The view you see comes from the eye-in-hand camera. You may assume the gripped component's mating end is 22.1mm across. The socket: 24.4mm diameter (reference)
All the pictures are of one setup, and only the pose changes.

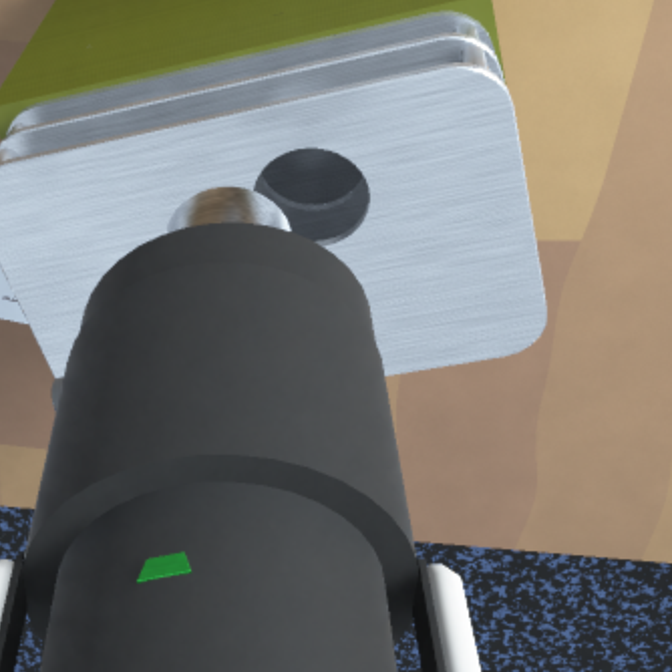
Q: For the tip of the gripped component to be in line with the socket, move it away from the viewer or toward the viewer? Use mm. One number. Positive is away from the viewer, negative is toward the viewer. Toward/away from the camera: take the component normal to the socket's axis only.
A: +11
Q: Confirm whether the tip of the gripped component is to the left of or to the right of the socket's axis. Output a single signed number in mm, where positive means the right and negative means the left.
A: -15
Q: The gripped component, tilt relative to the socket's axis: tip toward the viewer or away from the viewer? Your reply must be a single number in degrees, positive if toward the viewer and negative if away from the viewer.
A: 0
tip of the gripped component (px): (228, 237)

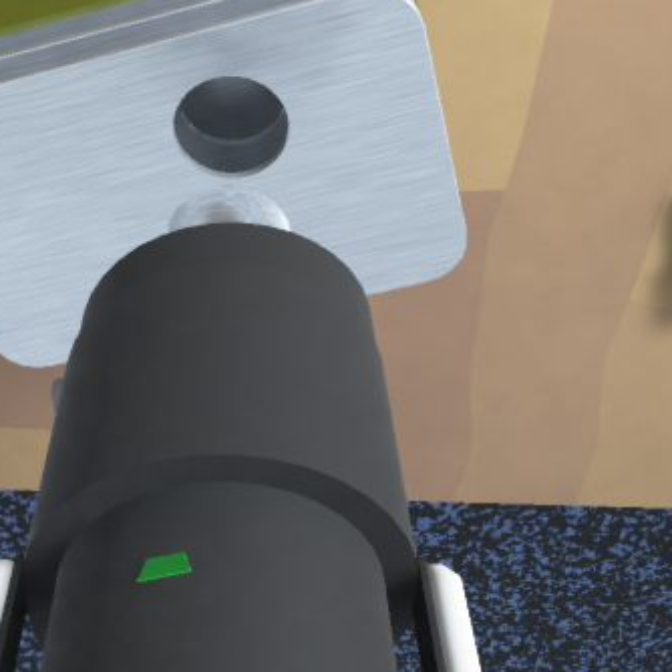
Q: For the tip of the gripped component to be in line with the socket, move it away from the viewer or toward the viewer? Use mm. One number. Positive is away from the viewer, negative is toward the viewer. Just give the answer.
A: 0
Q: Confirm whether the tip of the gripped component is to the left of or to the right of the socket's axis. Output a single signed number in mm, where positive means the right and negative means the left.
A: 0
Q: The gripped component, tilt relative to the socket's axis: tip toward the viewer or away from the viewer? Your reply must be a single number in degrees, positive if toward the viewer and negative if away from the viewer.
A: 0
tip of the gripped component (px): (228, 237)

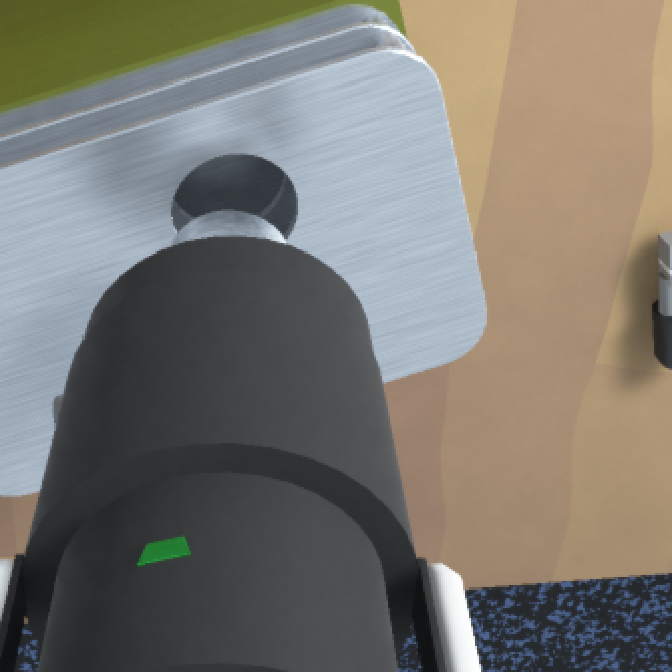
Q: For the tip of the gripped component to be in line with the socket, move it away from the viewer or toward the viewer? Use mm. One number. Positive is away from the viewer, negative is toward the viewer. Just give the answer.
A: -1
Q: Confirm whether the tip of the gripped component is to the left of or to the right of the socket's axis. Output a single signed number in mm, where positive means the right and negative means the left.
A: -3
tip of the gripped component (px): (229, 261)

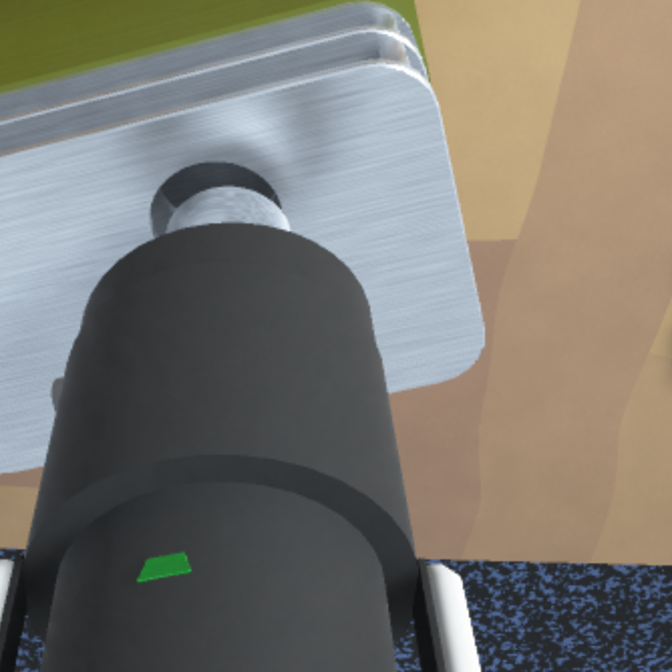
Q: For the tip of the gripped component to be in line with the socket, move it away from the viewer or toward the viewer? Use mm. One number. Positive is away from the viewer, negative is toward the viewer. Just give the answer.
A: +1
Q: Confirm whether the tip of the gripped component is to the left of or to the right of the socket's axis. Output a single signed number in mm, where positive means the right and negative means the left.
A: +2
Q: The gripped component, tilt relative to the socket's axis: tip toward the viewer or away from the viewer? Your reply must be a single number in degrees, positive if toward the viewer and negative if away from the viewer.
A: 0
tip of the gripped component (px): (228, 237)

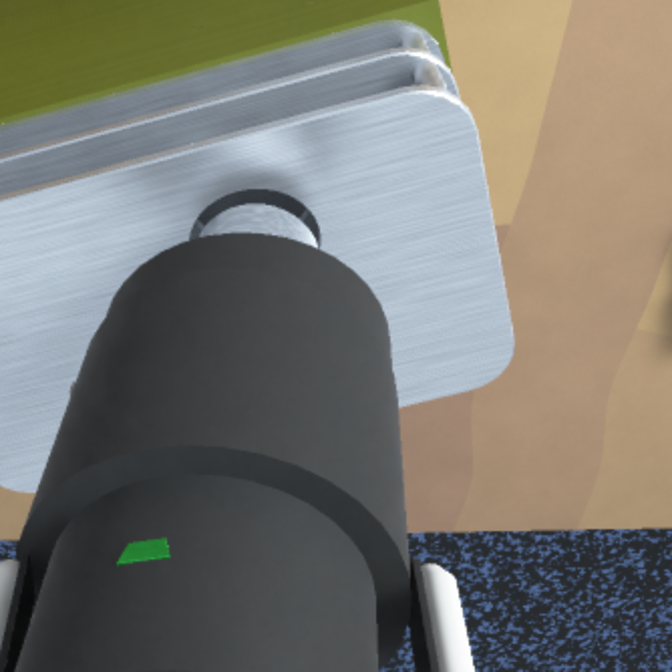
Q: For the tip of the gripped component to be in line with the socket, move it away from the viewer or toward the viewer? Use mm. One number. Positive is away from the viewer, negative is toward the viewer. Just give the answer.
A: +2
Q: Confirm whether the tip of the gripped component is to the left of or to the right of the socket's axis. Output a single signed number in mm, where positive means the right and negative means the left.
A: 0
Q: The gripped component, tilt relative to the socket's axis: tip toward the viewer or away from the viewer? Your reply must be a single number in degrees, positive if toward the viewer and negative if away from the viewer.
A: -6
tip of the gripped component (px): (257, 255)

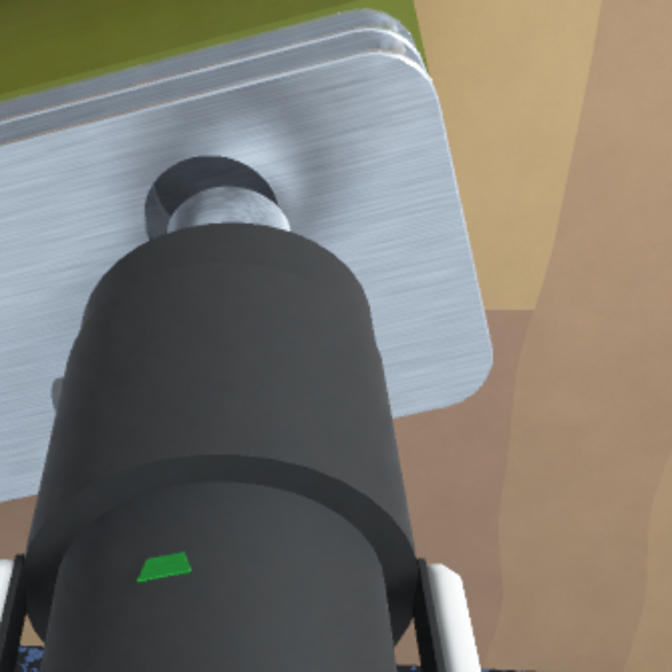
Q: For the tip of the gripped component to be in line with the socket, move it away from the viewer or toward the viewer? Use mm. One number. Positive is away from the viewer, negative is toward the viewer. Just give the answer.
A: -1
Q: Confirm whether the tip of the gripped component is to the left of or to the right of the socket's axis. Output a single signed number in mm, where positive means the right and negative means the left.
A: +3
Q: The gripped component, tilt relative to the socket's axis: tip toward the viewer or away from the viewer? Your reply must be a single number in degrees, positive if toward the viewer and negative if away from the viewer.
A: +7
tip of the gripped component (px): (228, 237)

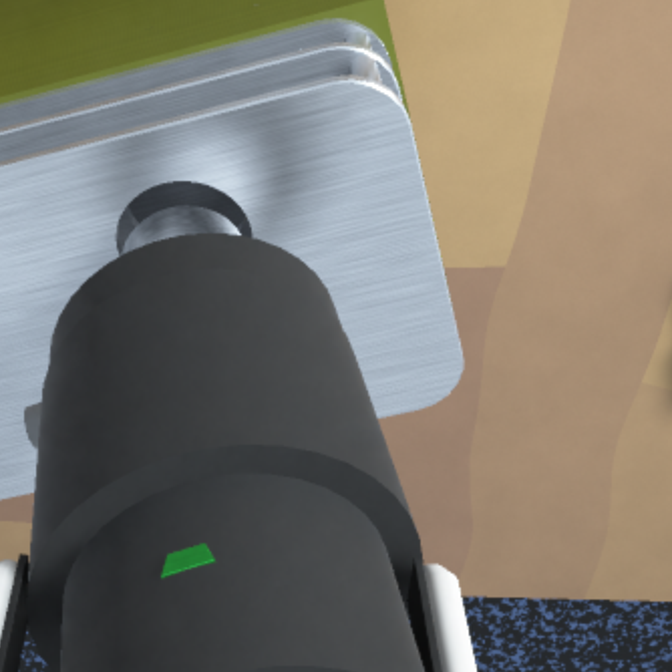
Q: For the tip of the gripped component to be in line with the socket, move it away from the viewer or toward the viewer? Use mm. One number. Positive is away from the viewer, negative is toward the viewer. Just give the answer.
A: -2
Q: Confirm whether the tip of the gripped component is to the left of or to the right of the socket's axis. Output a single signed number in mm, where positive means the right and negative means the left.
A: 0
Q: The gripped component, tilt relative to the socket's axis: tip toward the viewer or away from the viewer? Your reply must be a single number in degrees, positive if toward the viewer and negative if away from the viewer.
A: -2
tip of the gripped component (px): (183, 257)

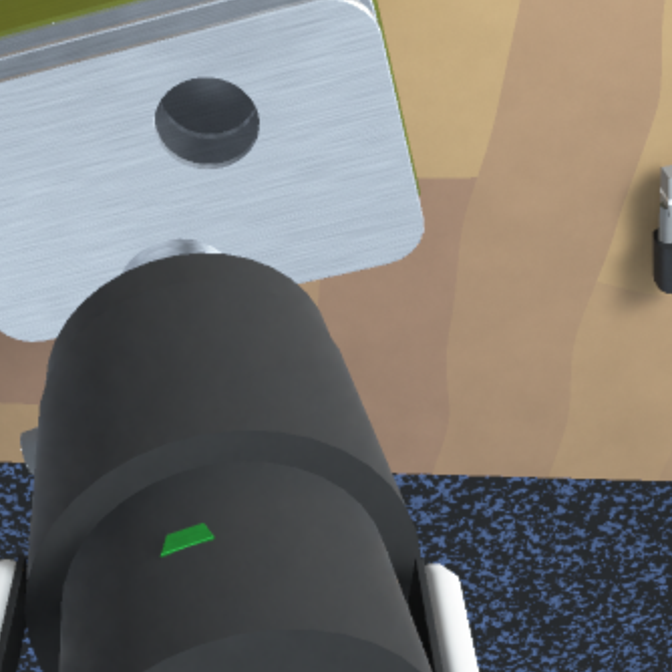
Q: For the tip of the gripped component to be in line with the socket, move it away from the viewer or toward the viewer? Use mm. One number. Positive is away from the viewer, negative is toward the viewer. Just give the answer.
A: 0
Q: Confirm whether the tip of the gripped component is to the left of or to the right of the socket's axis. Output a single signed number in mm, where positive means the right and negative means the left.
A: -3
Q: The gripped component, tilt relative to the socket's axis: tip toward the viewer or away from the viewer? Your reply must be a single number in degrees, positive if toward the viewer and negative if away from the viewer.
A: -10
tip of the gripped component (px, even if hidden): (177, 291)
